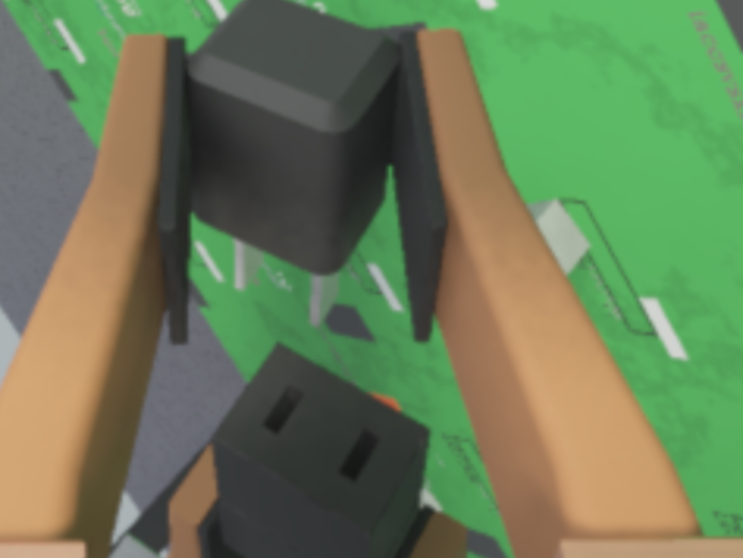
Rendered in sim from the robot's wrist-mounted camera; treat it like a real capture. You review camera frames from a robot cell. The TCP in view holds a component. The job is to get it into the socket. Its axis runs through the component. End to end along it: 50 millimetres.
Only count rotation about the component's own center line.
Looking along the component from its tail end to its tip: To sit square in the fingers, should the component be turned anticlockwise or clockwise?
Anticlockwise
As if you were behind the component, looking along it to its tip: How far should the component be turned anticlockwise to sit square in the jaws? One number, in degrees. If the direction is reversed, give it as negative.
29.9
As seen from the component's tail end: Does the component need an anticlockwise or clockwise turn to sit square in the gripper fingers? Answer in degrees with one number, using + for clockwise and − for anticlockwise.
-29.9
